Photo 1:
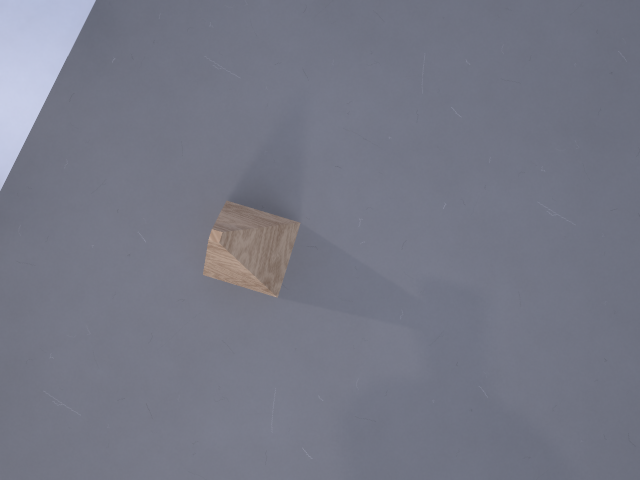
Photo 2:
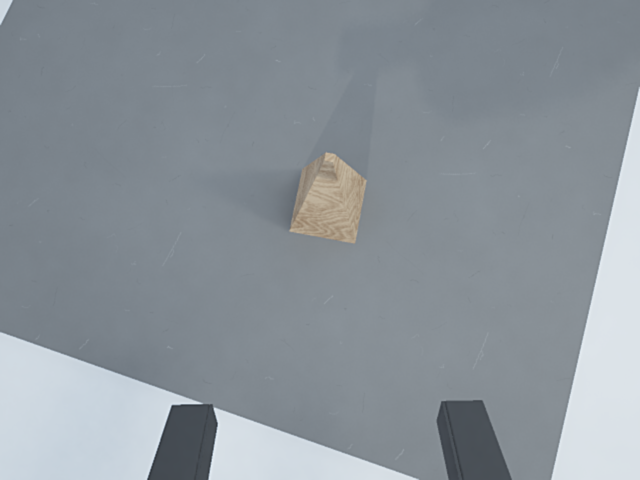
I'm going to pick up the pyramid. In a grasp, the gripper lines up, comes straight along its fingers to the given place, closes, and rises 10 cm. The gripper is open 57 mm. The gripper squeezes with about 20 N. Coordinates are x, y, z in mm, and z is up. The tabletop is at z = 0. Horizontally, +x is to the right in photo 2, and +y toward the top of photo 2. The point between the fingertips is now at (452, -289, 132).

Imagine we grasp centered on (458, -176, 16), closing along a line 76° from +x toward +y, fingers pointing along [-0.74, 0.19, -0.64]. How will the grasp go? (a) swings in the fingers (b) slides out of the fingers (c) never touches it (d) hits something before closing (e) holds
d
